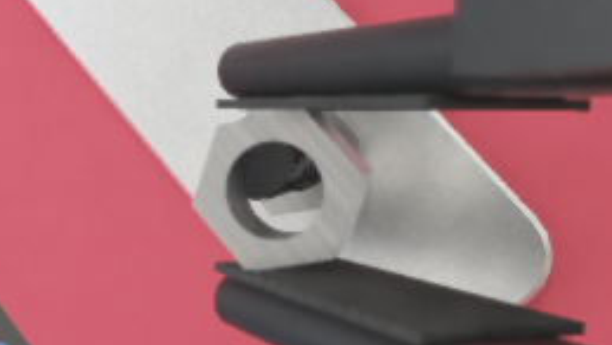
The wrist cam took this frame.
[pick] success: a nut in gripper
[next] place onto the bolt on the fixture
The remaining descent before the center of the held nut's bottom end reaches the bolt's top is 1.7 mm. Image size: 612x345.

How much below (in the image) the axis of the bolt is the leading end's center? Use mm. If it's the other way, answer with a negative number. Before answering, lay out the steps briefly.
Leading end at (291,185), bolt at (252,159)
Gap along the axis ≈ 1.7 mm
Pushed straight on, it lands at (294,184)
Its miss has a component of 24.5 px down in the image
Scale that way ≈ 8.63 px/mm
Offset = 24.5 / 8.63 = 2.8 mm
So: 2.8

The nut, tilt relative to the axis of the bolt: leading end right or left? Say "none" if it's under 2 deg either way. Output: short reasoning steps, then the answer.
Leading end at (291,185)
10 mm back along its center line: (270,191)
If it were straight, that would be at (270,191)
The difference has a component of 0.0 px left
At about 9.51 px/mm, that's 0.0 / 9.51 = 0.0 mm
Its rear end leans asin(0.0 / 10) = 0° that way
So: none

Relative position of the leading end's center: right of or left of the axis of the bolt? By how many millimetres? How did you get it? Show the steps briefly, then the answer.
Leading end at (291,185), bolt at (252,159)
Gap along the axis ≈ 1.7 mm
Pushed straight on, it lands at (294,184)
Its miss has a component of 42.0 px right
Scale that way ≈ 8.56 px/mm
Offset = 42.0 / 8.56 = 4.9 mm
So: right, 4.9 mm

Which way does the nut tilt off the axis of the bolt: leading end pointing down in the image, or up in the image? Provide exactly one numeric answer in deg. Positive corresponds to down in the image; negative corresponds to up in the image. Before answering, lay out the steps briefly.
Leading end at (291,185)
10 mm back along its center line: (270,191)
If it were straight, that would be at (270,191)
The difference has a component of 0.0 px down in the image
At about 9.6 px/mm, that's 0.0 / 9.6 = 0.0 mm
Its rear end leans asin(0.0 / 10) = 0° that way
So: 0

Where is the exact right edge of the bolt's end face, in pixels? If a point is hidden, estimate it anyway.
(293,160)

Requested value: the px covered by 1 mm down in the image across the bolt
8.6

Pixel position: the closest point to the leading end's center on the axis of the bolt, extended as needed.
(248,159)
